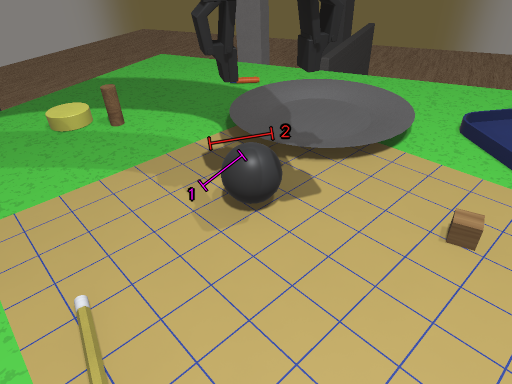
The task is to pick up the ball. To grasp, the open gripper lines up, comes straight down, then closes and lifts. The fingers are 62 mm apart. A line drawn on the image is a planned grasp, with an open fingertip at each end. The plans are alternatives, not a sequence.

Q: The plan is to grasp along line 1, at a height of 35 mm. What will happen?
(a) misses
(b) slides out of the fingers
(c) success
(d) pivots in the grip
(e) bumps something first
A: e

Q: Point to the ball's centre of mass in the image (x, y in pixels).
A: (251, 173)

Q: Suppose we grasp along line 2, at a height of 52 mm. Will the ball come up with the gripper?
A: No.
